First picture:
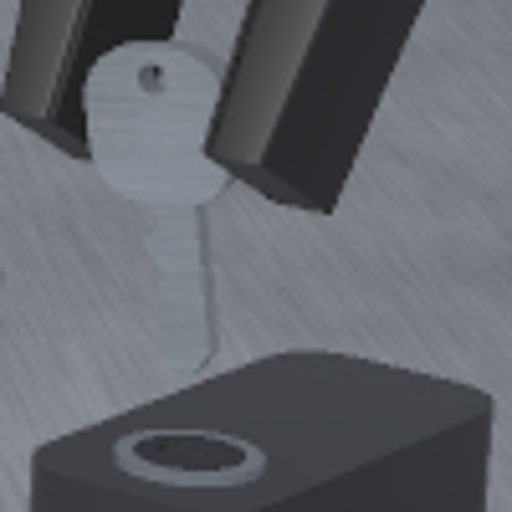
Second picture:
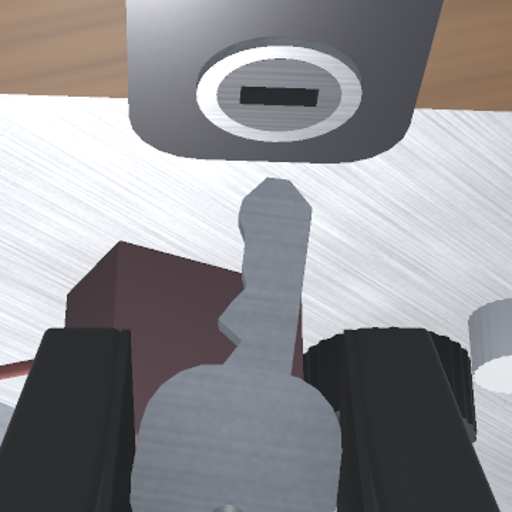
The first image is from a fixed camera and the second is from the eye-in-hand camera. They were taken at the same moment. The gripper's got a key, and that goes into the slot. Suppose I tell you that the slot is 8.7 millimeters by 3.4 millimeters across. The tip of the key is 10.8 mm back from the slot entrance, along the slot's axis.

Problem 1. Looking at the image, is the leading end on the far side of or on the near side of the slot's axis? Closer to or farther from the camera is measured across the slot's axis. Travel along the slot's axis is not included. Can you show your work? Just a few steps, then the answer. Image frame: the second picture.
The second picture: leading end at (278, 184), slot at (279, 96)
The first picture: leading end at (188, 371), slot at (189, 452)
Let g be the gap along the axis, d the offset away from the second picture's camera, and s the offset to the right in the second picture
s ≈ -0.2 mm
In the second picture it looks 9.6 mm out along the axis: 0.81 g + 0.58 d = 9.6
In the first picture it looks 9.9 mm out along the axis: 0.95 g - 0.28 d - 0.14 s = 9.9
Solving: g = 10.8 mm, d = 1.4 mm
Answer: far side
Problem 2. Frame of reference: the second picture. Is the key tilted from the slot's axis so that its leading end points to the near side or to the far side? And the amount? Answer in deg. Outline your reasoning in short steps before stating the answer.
If it were straight, the key would be seen about 58° from end-on
It's seen about 62° from end-on
Its tail end leans 62 - 58 = 4° to the far side, so its leading end points to the near side
Answer: 4° to the near side
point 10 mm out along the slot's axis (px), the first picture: (194, 375)
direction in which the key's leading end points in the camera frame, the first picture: [0.12, 0.97, 0.21]
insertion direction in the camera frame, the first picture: [-0.03, 0.97, 0.24]
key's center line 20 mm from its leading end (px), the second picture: (253, 356)
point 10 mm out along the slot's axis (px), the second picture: (279, 171)
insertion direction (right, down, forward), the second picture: [0.01, -0.83, 0.56]
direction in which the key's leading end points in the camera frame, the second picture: [0.14, -0.86, 0.49]
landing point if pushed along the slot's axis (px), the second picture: (277, 103)
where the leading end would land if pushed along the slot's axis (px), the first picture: (182, 454)
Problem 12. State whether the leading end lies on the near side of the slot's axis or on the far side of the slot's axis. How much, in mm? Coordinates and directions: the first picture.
1.1 mm to the near side
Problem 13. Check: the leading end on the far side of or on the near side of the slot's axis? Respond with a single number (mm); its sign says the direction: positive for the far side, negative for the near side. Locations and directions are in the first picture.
-1.1
